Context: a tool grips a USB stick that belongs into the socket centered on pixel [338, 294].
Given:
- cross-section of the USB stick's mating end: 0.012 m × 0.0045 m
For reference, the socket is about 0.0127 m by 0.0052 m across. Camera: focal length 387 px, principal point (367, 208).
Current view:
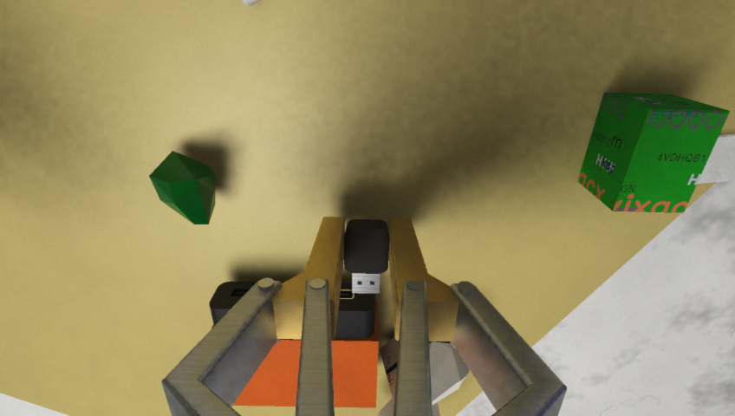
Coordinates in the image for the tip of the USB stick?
(365, 290)
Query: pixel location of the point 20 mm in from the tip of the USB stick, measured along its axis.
(366, 251)
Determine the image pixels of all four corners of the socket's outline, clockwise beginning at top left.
(325, 290), (352, 290), (352, 298), (324, 297)
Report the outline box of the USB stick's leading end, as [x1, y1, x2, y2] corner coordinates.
[351, 286, 379, 293]
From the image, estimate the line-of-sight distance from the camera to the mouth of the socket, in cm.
18.1 cm
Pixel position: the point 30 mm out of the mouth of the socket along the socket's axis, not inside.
(337, 238)
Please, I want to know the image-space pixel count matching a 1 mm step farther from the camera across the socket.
1.4
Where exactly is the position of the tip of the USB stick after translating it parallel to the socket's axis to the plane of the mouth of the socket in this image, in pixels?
(365, 304)
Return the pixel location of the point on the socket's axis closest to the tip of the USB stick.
(338, 280)
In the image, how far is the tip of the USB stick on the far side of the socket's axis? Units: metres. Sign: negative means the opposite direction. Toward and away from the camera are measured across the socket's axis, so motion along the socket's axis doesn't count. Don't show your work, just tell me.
-0.0070
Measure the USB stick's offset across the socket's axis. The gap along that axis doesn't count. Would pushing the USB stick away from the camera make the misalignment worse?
No
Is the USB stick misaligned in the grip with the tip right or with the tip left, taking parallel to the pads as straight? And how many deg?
0°
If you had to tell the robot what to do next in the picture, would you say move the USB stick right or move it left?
I'd say move it left.
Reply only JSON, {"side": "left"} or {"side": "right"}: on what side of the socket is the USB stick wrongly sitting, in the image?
{"side": "right"}
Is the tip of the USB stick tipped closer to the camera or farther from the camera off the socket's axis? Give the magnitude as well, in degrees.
0°
